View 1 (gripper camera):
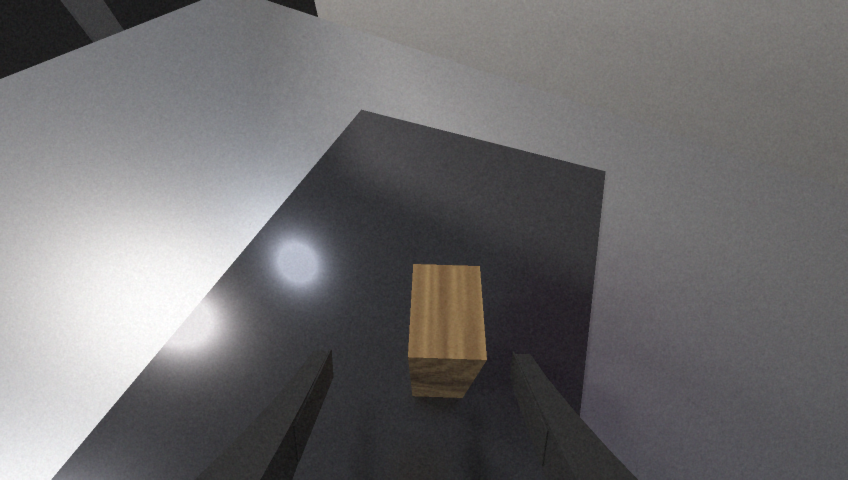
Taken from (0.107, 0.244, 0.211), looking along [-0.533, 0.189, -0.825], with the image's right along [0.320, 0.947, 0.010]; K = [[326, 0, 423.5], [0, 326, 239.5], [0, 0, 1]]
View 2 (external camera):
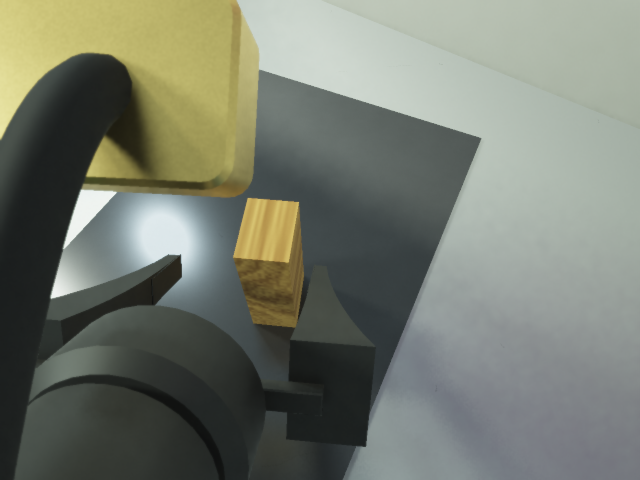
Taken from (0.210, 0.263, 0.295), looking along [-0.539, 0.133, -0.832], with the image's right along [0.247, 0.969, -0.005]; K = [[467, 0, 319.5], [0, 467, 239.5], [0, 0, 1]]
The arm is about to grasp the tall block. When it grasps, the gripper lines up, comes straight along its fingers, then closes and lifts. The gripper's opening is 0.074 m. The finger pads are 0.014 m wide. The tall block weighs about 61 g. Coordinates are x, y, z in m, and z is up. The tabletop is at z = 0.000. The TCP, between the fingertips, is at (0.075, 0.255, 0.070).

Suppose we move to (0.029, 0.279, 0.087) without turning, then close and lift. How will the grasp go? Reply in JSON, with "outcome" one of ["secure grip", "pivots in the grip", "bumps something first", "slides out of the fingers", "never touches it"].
{"outcome": "never touches it"}

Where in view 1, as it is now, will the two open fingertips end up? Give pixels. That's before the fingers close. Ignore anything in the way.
(360, 238) and (520, 240)

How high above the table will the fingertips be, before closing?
0.087 m

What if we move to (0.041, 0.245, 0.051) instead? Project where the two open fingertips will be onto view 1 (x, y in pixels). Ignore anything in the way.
(309, 314) and (453, 316)

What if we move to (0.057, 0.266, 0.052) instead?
(356, 329) and (505, 331)

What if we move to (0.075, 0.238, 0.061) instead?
(298, 381) and (471, 384)

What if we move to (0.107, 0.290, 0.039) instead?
(435, 422) and (596, 425)

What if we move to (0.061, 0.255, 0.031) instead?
(344, 356) and (482, 358)

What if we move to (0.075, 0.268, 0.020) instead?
(376, 378) and (511, 380)

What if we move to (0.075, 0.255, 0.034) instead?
(348, 380) and (494, 383)
